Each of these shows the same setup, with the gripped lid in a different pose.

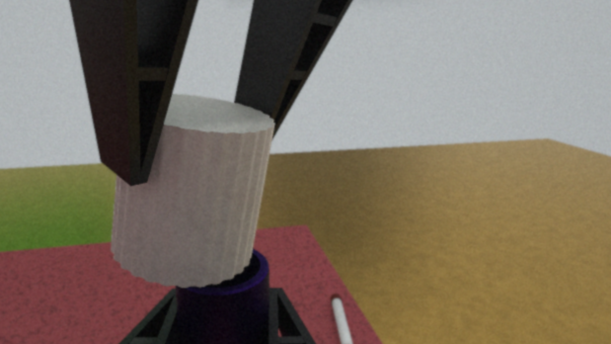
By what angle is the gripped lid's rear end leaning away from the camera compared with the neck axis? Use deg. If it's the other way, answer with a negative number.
-3
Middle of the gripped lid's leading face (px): (183, 245)
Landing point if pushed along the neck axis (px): (185, 273)

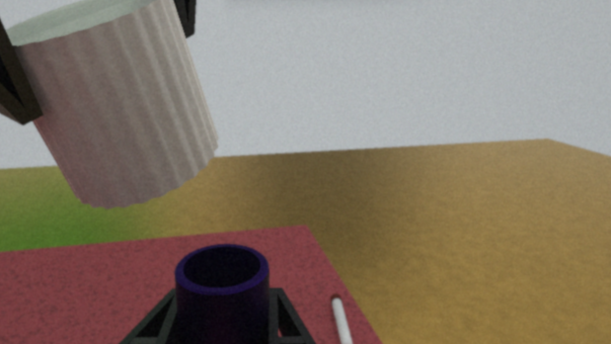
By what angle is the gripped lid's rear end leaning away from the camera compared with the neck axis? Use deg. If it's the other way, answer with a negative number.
-14
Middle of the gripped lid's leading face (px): (147, 159)
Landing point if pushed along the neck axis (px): (156, 277)

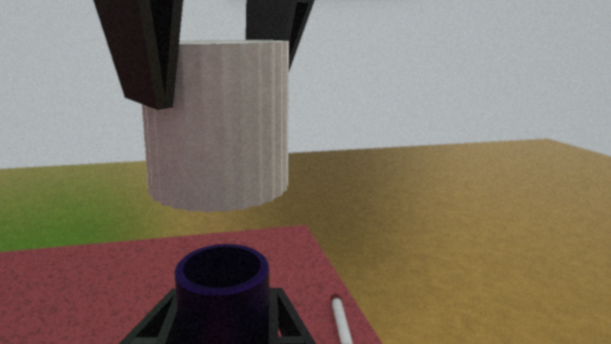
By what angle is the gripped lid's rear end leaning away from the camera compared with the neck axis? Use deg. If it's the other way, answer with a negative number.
0
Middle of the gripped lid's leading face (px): (219, 184)
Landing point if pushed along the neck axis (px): (222, 265)

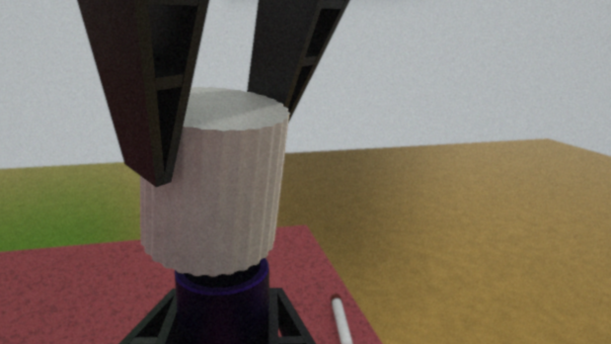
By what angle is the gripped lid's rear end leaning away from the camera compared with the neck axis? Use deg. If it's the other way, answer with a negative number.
-7
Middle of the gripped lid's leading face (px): (209, 233)
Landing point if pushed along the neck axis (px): (210, 262)

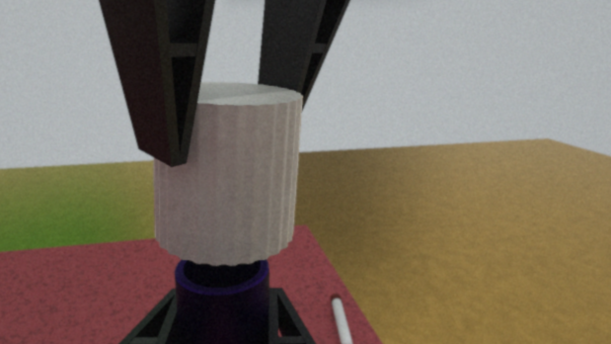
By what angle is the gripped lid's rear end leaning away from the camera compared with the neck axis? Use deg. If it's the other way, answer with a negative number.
-1
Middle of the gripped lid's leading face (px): (225, 229)
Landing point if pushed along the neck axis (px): (226, 269)

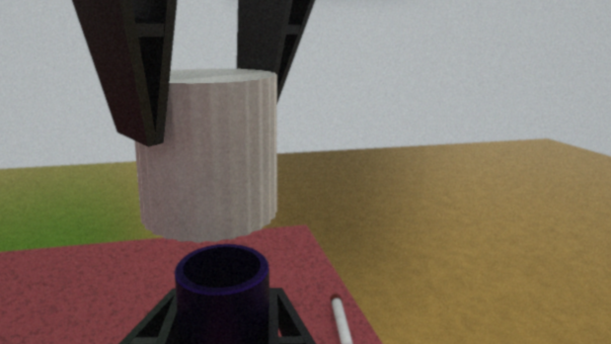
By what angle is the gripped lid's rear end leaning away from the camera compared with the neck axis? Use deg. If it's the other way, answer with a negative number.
0
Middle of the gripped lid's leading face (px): (210, 210)
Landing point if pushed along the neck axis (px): (212, 262)

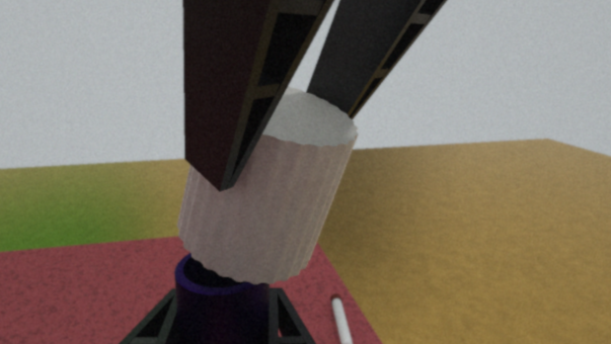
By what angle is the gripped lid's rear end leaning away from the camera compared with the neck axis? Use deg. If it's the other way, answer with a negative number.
-12
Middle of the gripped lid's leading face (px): (245, 232)
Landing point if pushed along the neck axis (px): (246, 269)

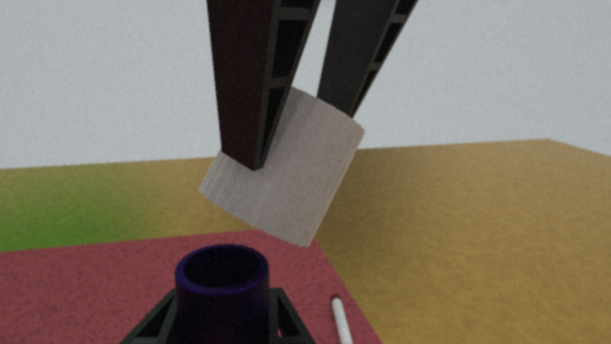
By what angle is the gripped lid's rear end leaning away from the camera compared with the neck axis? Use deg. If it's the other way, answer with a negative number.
15
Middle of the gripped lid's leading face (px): (254, 216)
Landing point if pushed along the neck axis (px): (254, 247)
